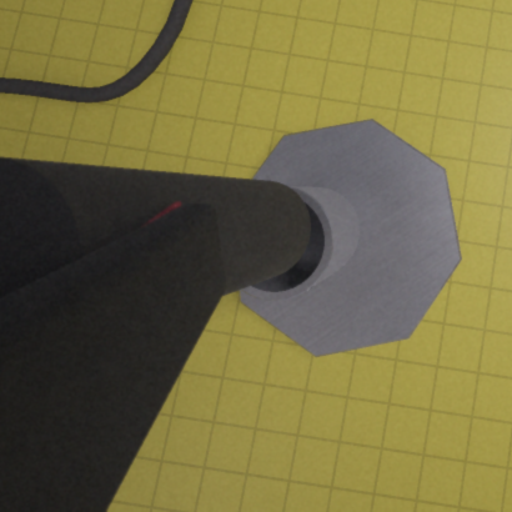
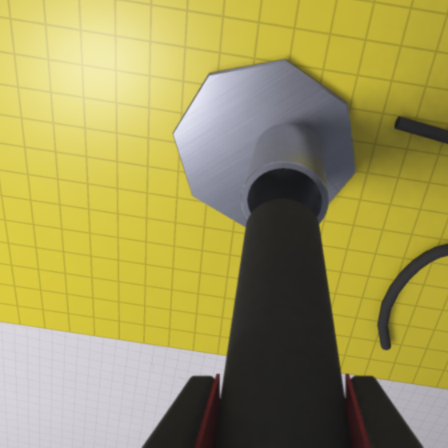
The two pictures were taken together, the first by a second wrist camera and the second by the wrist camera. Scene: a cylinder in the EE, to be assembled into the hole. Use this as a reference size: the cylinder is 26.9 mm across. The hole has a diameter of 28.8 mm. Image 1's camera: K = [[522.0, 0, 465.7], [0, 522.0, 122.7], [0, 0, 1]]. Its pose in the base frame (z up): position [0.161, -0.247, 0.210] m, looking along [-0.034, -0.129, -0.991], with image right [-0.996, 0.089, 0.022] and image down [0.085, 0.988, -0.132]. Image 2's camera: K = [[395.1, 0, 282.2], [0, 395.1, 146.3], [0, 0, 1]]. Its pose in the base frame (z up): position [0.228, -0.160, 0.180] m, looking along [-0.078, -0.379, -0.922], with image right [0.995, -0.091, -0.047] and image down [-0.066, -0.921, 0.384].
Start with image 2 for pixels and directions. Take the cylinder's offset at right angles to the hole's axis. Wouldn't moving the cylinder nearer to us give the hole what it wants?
Yes
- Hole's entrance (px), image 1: (276, 242)
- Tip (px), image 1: (262, 229)
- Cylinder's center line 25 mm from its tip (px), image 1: (218, 235)
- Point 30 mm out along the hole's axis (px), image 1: (235, 254)
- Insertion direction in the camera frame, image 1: [-0.02, 0.13, 0.99]
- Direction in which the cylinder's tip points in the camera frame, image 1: [0.02, 0.14, 0.99]
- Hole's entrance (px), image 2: (284, 201)
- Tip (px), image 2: (282, 231)
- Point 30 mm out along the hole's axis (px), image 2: (280, 250)
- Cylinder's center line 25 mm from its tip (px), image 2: (282, 280)
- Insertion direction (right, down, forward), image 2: [0.05, -0.38, 0.92]
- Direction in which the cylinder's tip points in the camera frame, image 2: [0.00, -0.40, 0.92]
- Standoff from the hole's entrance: 12.3 mm
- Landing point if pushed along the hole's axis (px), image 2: (284, 212)
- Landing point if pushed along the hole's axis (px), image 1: (277, 226)

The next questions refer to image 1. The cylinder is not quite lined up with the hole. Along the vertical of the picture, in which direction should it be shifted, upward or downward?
Downward

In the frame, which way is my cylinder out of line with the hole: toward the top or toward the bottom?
top

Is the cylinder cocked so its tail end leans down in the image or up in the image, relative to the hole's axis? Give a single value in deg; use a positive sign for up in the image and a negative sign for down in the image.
1

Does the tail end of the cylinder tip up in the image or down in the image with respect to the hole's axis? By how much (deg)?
1° up
